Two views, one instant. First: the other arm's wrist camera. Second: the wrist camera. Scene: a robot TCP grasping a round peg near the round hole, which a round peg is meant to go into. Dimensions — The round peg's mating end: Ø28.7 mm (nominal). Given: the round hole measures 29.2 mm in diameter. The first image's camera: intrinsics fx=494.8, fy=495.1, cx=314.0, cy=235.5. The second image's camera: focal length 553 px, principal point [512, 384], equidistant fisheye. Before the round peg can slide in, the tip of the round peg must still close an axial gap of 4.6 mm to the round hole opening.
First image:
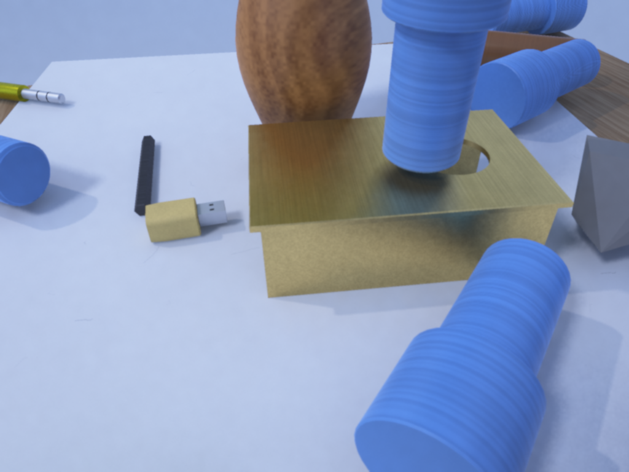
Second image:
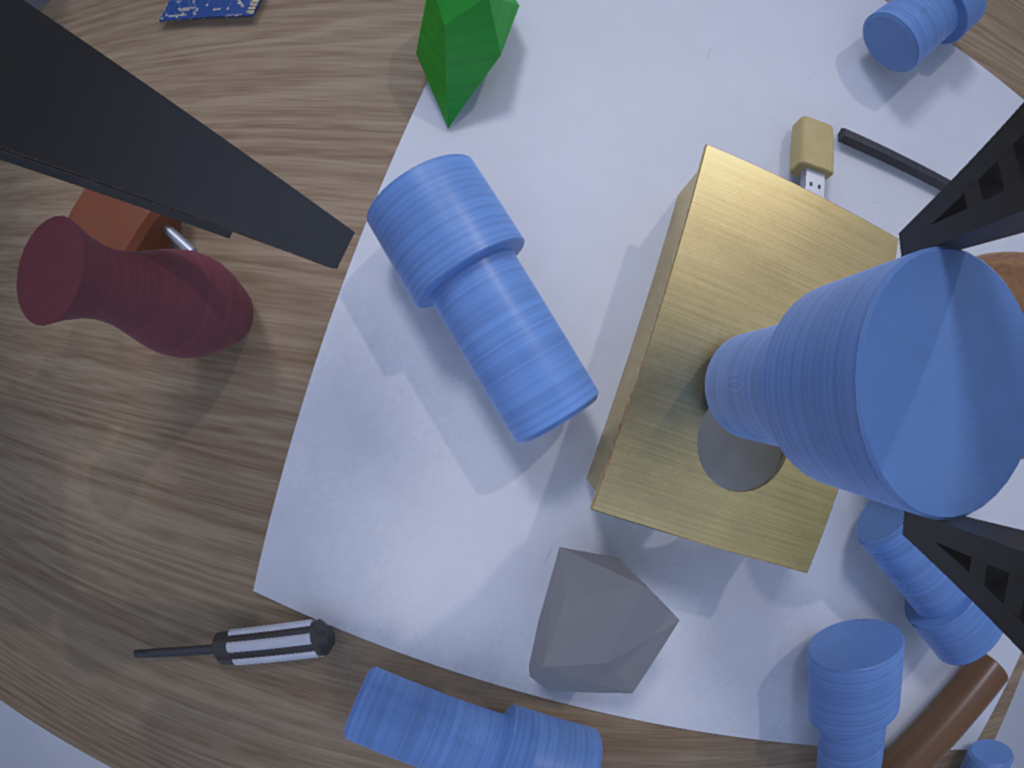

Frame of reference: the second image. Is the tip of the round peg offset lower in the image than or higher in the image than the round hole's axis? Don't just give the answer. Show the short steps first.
Tip at [752, 385], round hole at [745, 440]
Gap along the axis ≈ 4.6 mm
Pushed straight in, it lands at [745, 385]
Its miss has a component of 54.7 px up in the image
Scale that way ≈ 3.59 px/mm
Offset = 54.7 / 3.59 = 15.2 mm
Answer: Higher

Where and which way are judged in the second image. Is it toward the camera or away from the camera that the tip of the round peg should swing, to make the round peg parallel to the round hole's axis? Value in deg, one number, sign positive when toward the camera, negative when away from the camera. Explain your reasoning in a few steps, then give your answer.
If it were straight, the round peg would be seen about 24° from end-on
It's seen about 22° from end-on
Its back end leans 24 - 22 = 2° toward the camera, so its tip points away from the camera
Answer: +2

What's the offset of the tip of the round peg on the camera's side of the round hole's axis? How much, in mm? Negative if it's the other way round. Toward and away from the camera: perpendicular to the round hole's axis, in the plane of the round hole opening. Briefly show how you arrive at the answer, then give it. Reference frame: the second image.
The second image: tip at [752, 385], round hole at [745, 440]
The first image: tip at [420, 153], round hole at [451, 154]
Let g be the gap along the axis, d the offset away from the second image's camera, and s the offset downward in the second image
s ≈ -15.3 mm
In the second image it looks -1.3 mm out along the axis: 0.41 g + 0.91 d + 0.11 s = -1.3
In the first image it looks -1.1 mm out along the axis: 0.87 g + 0.4 d + 0.29 s = -1.1
Solving: g = 4.6 mm, d = -1.6 mm
Answer: +1.6

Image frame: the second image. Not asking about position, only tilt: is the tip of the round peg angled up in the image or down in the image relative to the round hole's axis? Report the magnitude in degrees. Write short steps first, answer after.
Tip at [752, 385]
50 mm back along its center line: [848, 384]
If it were straight, that would be at [855, 384]
The difference has a component of 0.9 px down in the image
At about 5.32 px/mm, that's 0.9 / 5.32 = 0.2 mm
Its back end leans asin(0.2 / 50) = 0° that way
Answer: 0°
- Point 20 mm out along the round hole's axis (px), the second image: [776, 448]
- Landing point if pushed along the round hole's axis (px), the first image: [418, 164]

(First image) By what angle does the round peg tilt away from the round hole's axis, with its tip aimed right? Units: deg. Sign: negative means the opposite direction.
-1

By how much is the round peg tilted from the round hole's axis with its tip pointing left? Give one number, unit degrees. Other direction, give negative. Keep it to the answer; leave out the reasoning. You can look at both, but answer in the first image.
+1

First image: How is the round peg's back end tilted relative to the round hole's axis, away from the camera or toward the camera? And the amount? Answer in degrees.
Toward, 1°
